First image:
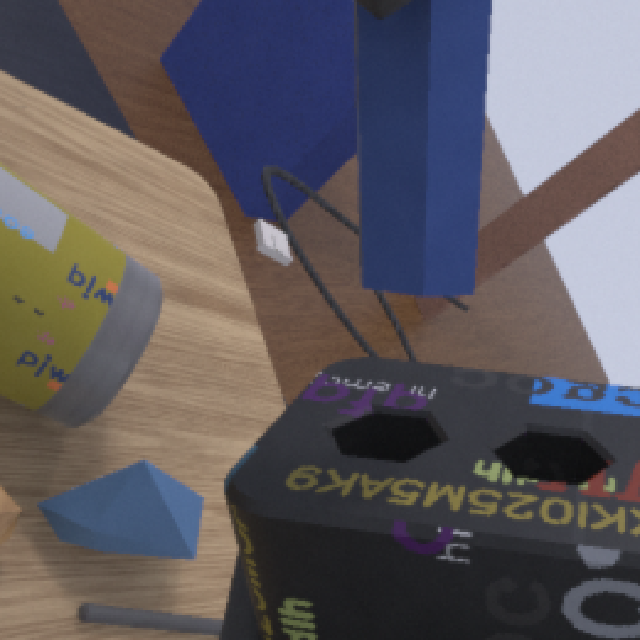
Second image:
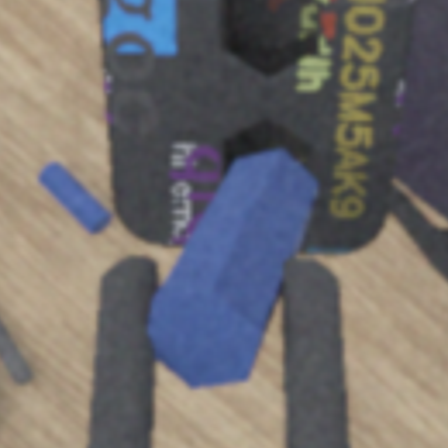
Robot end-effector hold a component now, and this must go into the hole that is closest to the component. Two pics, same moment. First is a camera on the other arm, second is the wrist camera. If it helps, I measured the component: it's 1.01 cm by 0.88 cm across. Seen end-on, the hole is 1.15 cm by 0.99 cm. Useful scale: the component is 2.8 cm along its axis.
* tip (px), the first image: (415, 287)
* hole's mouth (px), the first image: (386, 431)
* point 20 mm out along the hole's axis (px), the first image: (373, 196)
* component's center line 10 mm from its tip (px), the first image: (418, 139)
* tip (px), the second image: (272, 193)
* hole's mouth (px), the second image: (265, 168)
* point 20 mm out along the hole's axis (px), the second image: (255, 251)
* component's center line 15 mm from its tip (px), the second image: (238, 263)
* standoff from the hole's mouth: 14.0 mm
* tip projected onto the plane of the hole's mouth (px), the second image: (277, 140)
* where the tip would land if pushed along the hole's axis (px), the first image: (418, 442)

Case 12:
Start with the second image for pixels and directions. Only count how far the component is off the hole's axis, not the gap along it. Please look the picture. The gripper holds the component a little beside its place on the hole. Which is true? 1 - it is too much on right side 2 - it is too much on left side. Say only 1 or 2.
1

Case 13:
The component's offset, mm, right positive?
1.1 mm

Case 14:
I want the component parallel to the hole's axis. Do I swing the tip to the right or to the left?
left

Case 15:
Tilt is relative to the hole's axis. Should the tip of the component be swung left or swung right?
It should be swung left.

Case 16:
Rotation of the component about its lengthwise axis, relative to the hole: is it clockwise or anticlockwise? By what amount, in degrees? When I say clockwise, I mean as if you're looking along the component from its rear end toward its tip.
10° clockwise

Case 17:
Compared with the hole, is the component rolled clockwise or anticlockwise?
clockwise

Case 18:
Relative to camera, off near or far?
Near

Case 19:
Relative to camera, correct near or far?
Far
